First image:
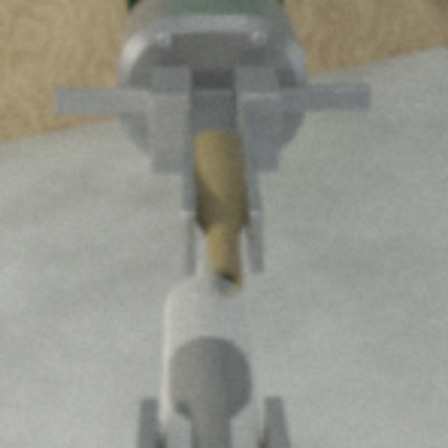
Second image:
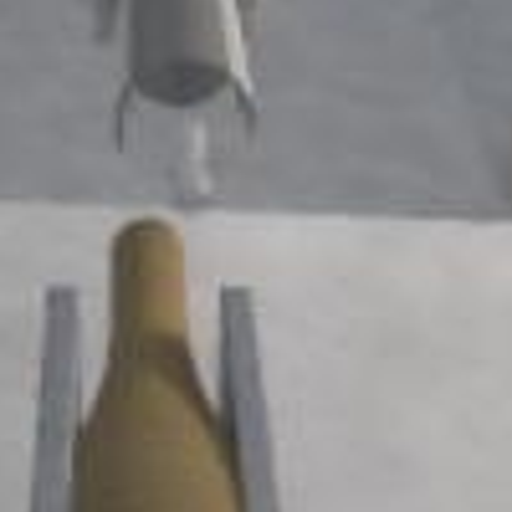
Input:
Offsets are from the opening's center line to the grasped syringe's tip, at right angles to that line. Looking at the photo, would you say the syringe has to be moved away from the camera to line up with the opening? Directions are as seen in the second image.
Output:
Yes
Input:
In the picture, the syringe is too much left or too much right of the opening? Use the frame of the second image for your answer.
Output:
Too much right
